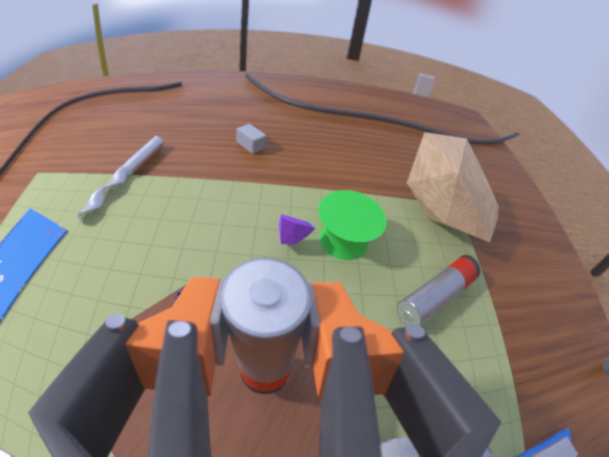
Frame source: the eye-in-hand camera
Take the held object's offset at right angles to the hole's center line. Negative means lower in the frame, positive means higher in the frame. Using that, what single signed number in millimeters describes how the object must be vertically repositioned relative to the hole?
+1 mm
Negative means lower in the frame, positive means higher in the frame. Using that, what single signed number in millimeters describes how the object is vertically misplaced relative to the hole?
-1 mm
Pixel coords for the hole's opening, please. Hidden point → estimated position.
[265, 371]
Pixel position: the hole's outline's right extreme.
[288, 373]
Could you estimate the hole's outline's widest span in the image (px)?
47 px
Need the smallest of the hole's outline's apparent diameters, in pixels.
43 px
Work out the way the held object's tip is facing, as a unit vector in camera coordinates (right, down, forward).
[-0.11, 0.65, 0.75]
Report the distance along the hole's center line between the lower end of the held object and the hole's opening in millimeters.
Unclear from nearly end-on: probably 6 to 21 mm. A look from the side would help.
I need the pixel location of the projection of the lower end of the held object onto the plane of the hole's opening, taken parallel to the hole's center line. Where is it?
[265, 374]
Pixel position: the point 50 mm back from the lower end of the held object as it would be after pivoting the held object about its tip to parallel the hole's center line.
[266, 328]
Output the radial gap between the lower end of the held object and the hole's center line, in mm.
1 mm
